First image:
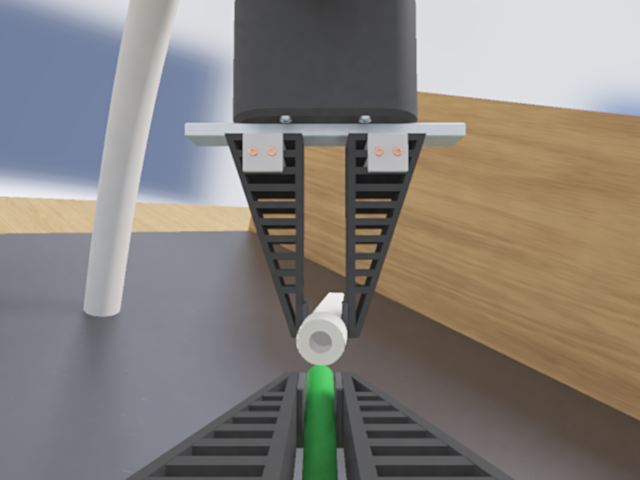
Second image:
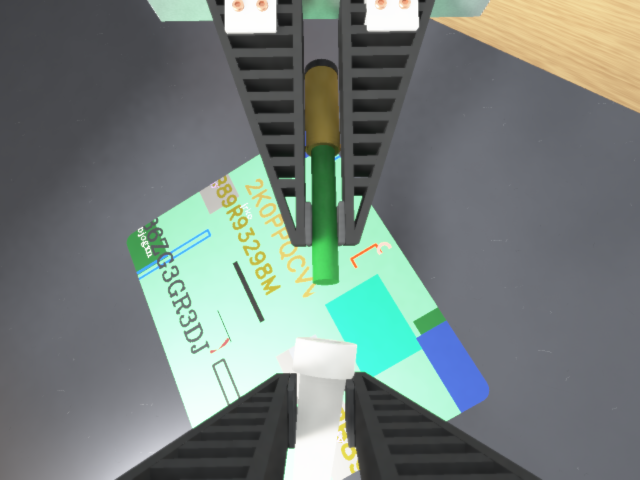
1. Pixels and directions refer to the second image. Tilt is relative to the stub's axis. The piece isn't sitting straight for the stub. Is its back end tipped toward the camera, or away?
Away

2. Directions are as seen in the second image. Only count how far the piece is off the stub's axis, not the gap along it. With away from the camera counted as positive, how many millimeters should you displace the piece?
1.9 mm

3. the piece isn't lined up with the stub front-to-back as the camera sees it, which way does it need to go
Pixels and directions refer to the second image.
back, away from the camera

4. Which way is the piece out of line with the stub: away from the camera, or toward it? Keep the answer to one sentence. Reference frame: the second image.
It is out of line toward the camera.

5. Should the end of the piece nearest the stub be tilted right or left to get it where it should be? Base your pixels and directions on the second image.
left
